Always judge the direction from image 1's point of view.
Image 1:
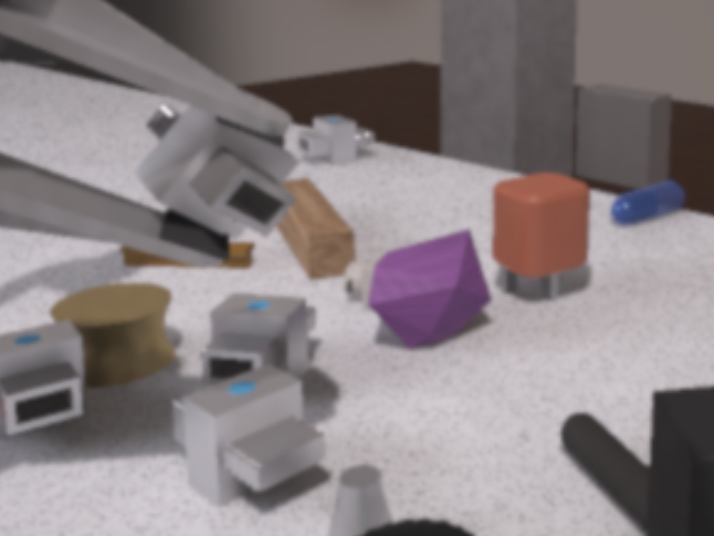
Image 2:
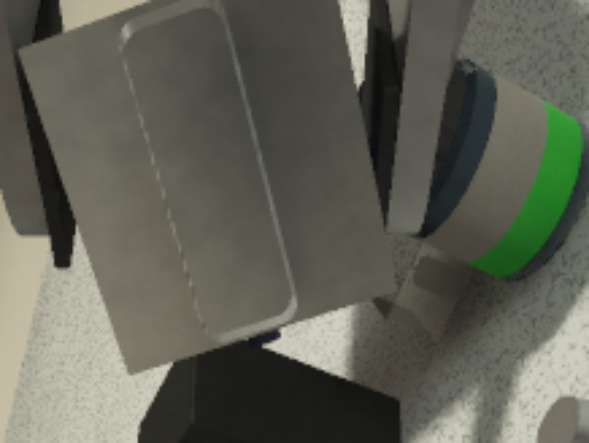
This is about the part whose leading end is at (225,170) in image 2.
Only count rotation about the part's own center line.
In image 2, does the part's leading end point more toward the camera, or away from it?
Away
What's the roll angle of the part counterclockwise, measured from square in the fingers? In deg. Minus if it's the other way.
-16
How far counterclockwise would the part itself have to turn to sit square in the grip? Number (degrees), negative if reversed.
16
